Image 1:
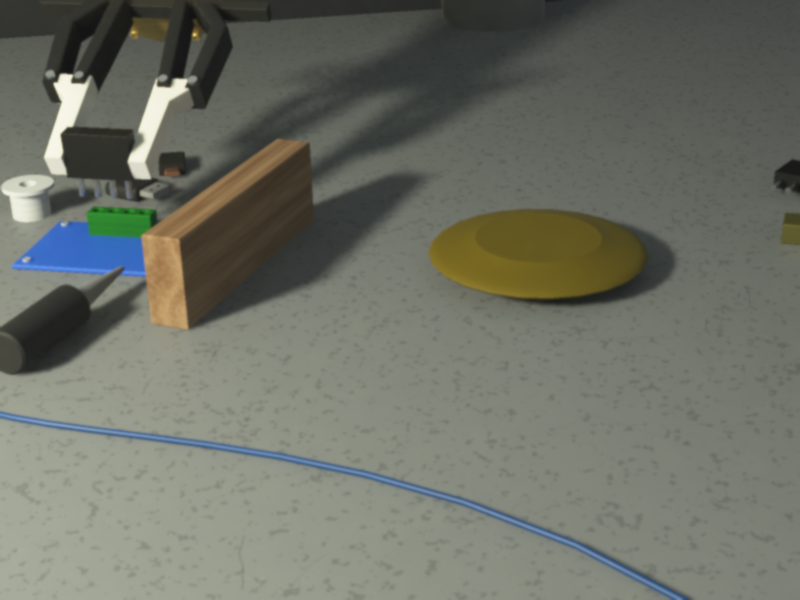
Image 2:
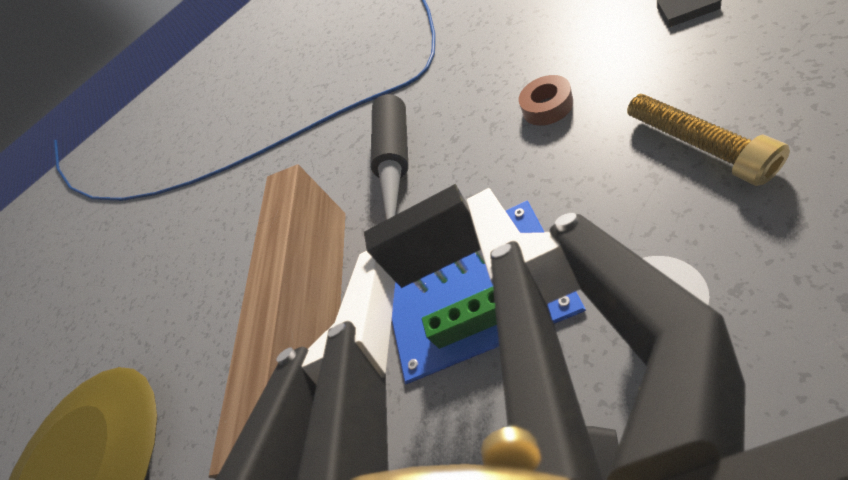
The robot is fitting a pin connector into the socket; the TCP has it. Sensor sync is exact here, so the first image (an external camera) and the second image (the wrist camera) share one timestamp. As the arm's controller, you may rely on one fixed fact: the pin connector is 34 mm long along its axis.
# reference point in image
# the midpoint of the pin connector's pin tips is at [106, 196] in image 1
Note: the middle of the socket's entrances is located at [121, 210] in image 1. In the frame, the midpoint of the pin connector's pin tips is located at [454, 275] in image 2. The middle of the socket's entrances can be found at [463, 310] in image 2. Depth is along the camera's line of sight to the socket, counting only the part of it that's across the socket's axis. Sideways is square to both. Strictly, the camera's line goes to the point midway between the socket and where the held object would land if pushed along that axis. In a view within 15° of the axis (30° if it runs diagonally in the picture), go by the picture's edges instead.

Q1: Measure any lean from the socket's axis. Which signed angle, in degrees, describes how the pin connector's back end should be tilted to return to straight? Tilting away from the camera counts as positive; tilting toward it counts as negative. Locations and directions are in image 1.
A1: +5.1°

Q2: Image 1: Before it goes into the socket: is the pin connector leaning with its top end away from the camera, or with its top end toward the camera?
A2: toward

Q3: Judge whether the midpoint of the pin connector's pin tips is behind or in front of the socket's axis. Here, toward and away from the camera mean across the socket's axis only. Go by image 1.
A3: In front

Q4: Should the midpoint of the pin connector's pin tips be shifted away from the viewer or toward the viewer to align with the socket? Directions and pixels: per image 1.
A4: Away

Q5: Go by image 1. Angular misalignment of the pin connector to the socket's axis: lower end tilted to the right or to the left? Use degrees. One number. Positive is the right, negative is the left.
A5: 1.4

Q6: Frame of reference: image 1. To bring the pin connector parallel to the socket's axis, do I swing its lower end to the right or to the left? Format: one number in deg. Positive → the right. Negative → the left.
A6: -1.4

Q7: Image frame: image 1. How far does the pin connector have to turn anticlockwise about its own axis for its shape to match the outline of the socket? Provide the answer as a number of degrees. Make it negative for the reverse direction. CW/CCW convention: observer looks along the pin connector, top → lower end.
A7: -0.9
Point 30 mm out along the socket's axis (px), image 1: [114, 152]
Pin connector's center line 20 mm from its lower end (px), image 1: [100, 158]
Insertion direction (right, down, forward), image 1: [0.02, 0.90, 0.43]
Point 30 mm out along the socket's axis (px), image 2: [431, 272]
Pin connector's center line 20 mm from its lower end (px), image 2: [430, 243]
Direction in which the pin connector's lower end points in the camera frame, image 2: [0.44, 0.57, 0.69]
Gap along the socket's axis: 11 mm
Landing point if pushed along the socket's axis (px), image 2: [464, 288]
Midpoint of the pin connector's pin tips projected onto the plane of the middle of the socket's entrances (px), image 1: [109, 217]

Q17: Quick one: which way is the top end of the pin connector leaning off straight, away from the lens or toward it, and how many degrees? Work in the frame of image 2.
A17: Away from the lens, 5.2°

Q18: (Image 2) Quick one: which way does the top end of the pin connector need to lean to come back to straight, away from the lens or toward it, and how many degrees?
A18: Toward the lens, 5.2°
